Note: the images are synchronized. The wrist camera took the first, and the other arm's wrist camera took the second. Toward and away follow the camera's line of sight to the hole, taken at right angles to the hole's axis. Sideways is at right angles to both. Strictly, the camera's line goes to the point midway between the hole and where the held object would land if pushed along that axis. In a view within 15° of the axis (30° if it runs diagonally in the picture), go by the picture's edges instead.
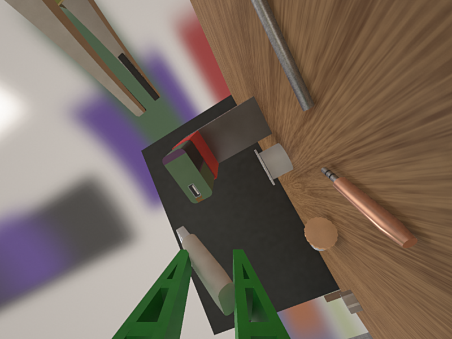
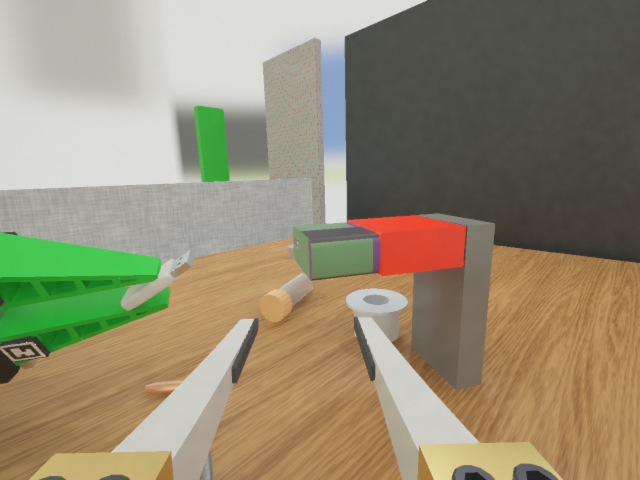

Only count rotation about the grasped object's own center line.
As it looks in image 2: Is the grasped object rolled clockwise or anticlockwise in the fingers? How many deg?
Clockwise, 14 degrees
